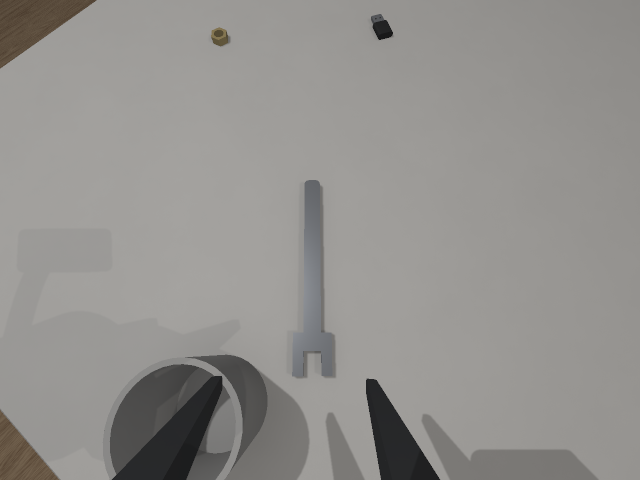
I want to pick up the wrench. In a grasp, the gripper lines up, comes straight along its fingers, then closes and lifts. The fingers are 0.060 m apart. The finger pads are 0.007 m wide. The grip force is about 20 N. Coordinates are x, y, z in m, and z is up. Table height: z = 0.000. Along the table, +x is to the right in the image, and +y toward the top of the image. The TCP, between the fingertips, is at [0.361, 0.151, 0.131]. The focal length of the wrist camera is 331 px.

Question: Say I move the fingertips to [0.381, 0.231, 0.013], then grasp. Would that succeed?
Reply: No.

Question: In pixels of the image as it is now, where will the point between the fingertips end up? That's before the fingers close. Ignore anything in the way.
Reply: [330, 265]
